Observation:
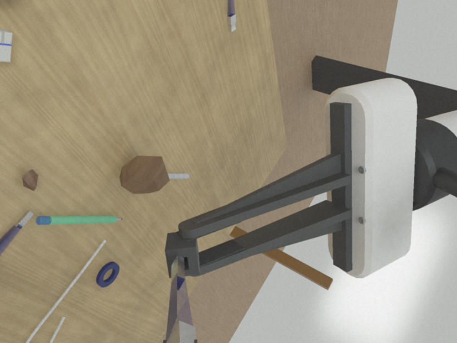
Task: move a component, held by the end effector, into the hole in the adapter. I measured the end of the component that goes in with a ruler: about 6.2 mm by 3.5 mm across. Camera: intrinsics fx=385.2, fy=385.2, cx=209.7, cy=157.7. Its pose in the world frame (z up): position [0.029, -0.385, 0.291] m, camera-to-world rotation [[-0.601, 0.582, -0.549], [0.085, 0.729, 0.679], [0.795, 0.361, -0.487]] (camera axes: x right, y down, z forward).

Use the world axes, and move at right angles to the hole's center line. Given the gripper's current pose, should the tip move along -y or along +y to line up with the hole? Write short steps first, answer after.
Move right ≈ 2.9 mm, along [-0.59, 0.17, 0.79]
Move to the far side ≈ 6.1 mm, along [0.45, 0.88, 0.14]
y: 2.9 × 0.17 + 6.1 × 0.88 = 5.9 mm
So: +y
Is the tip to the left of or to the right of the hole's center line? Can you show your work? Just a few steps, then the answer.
Tip at [177, 261], hole at [183, 264]
Gap along the axis ≈ 8.1 mm
Pushed straight in, it lands at [178, 252]
Its miss has a component of 6.0 px left
Scale that way ≈ 2.08 px/mm
Offset = 6.0 / 2.08 = 2.9 mm
So: left
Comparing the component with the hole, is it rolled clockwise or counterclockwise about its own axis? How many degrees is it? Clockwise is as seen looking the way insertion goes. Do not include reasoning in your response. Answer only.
clockwise, 34°
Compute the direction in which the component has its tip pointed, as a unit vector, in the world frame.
[-0.62, 0.45, -0.64]
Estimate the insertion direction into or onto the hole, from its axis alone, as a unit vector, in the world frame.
[-0.67, 0.44, -0.60]
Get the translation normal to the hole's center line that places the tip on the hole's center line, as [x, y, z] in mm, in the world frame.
[1.1, 5.9, 3.2]
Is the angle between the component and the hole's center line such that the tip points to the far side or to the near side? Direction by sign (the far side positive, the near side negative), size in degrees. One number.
1
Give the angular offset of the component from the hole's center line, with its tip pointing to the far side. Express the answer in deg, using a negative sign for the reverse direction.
1
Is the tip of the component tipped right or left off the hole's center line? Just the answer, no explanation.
left
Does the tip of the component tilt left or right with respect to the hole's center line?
left
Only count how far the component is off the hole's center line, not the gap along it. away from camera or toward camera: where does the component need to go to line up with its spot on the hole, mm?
away from camera, 6.1 mm
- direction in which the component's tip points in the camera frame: [-0.09, -0.26, 0.96]
